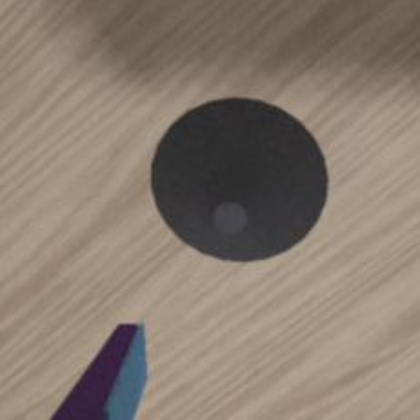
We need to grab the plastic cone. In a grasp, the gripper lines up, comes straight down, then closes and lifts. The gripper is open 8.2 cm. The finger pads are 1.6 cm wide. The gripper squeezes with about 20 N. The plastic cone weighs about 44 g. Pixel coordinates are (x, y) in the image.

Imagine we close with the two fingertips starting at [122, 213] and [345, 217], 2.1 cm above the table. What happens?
It slips out of the fingers as they lift.
